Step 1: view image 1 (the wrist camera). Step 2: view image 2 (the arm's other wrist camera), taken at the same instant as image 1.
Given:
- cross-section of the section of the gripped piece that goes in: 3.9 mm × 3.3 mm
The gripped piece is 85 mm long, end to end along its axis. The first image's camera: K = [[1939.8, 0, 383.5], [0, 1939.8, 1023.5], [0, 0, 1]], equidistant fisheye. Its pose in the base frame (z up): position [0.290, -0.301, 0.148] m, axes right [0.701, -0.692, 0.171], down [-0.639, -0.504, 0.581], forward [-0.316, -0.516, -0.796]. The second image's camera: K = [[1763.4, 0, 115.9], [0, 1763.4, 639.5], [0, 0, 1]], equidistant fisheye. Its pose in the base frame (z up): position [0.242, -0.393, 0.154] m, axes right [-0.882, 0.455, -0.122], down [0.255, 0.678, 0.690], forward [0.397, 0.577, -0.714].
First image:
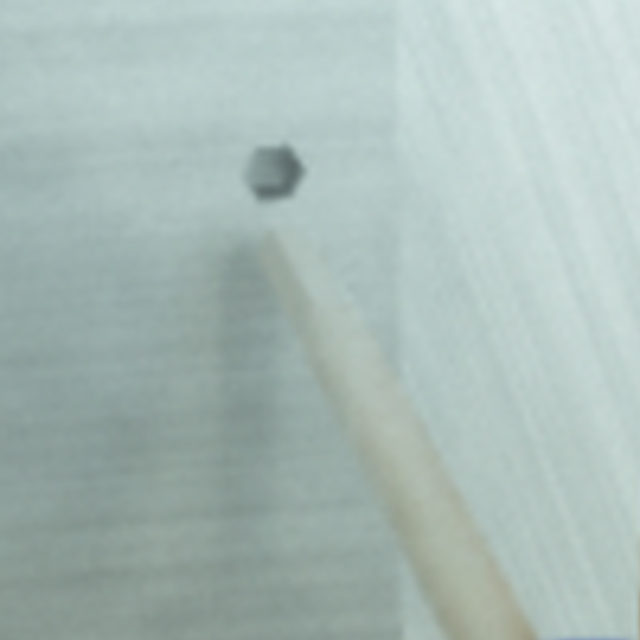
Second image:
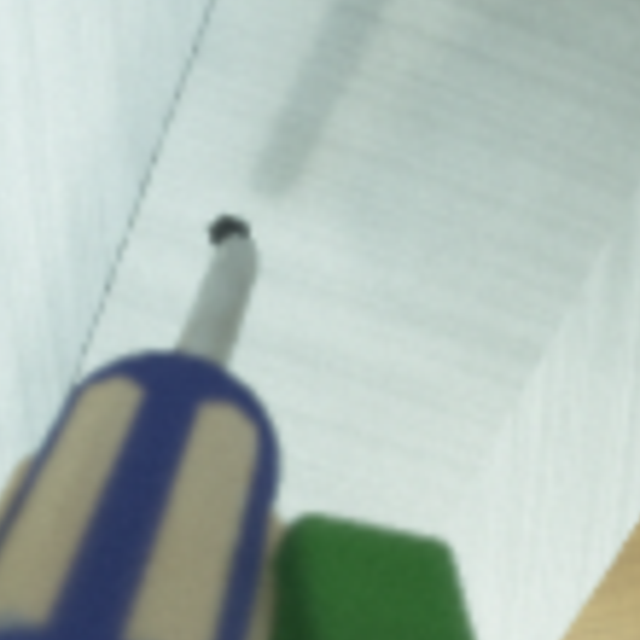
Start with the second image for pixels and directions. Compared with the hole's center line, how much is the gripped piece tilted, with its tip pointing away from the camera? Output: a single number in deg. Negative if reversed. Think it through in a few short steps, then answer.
If it were straight, the gripped piece would be seen about 32° from end-on
It's seen about 15° from end-on
Its rear end leans 32 - 15 = 17° nearer to the camera, so its tip points further from the camera
Answer: 17

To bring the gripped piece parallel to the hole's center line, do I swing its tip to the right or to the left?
Left

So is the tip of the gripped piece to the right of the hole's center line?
Yes

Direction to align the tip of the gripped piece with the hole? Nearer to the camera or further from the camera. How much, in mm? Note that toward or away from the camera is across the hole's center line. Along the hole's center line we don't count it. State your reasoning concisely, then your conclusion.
The second image: tip at (238, 256), hole at (229, 233)
The first image: tip at (286, 247), hole at (273, 173)
Let g be the gap along the axis, d the offset away from the second image's camera, and s the offset to the right in the second image
s ≈ 0.9 mm
In the second image it looks 1.7 mm out along the axis: 0.51 g + 0.86 d - 0.01 s = 1.7
In the first image it looks 4.2 mm out along the axis: 0.22 g - 0.93 d - 0.3 s = 4.2
Solving: g = 8.2 mm, d = -2.9 mm
Answer: Further, 2.9 mm
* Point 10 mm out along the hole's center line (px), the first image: (293, 204)
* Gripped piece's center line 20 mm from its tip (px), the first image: (380, 423)
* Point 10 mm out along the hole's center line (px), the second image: (220, 296)
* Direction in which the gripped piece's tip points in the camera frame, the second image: [0.15, -0.45, 0.88]
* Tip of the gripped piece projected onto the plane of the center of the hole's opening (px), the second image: (244, 205)
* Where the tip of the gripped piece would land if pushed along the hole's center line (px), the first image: (270, 219)

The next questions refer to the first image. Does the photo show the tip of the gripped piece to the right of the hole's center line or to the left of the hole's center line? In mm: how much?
Left, 0.3 mm

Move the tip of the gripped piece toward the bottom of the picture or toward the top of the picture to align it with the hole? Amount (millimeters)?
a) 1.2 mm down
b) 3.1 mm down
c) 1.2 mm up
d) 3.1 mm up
d

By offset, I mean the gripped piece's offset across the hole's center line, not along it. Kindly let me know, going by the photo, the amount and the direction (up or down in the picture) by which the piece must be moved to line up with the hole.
Up, 3.1 mm

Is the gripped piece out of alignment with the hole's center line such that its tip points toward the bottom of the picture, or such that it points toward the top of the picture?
Up

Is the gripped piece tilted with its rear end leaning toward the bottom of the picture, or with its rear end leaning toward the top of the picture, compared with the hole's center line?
Down
